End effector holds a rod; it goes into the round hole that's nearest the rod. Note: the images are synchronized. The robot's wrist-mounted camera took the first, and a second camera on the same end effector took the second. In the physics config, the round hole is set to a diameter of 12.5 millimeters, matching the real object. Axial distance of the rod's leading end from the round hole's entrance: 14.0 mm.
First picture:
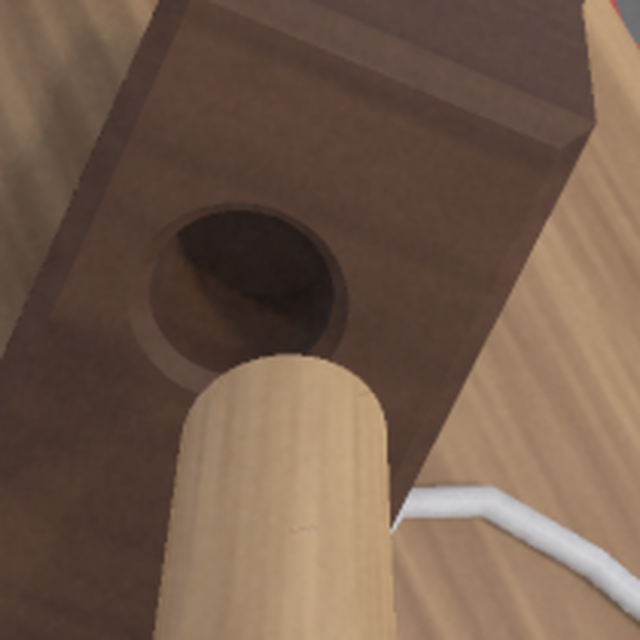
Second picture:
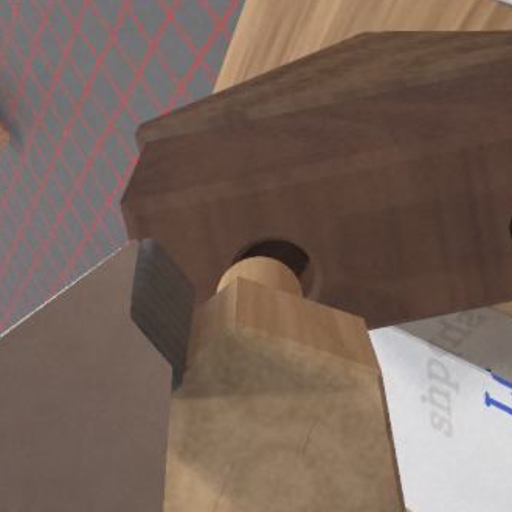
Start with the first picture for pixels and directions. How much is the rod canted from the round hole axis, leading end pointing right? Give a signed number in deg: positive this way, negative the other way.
-7
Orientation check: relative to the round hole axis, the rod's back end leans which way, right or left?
Right
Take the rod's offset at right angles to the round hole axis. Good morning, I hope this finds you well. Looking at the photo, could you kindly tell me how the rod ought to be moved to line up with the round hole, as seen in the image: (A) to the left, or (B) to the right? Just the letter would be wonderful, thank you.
A
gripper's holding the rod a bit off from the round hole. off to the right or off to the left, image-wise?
to the right
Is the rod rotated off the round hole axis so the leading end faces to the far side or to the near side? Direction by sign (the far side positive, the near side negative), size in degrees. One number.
-3
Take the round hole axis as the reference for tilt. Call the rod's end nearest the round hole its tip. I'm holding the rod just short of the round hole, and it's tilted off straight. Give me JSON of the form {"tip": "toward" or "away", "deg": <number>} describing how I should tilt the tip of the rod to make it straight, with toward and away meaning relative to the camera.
{"tip": "away", "deg": 3}
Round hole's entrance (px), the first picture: (238, 303)
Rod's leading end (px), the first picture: (284, 441)
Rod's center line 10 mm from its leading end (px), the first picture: (278, 573)
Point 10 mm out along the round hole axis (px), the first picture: (210, 393)
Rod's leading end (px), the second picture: (259, 299)
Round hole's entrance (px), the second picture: (275, 279)
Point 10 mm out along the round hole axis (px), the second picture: (277, 312)
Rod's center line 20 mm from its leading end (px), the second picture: (260, 365)
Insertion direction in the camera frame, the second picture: [-0.03, -0.21, 0.98]
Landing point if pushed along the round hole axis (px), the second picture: (258, 253)
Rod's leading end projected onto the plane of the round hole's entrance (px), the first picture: (314, 310)
